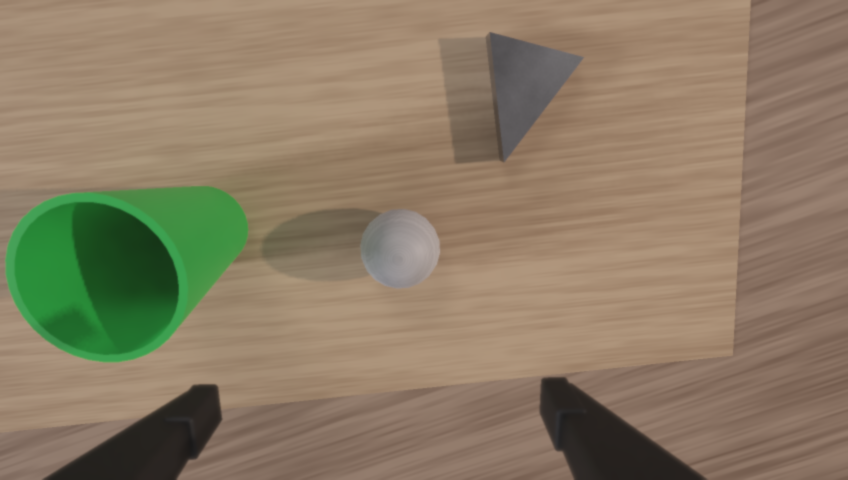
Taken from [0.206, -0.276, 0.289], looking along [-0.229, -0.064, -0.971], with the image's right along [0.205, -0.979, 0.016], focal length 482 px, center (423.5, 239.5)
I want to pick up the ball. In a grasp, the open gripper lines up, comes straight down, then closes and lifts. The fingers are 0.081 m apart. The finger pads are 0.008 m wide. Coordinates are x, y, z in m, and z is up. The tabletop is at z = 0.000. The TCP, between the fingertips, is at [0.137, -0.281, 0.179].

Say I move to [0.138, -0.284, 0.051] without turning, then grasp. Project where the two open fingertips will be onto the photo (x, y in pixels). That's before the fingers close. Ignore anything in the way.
[324, 259] and [481, 256]

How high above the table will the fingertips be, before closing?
0.051 m

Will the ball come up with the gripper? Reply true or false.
false
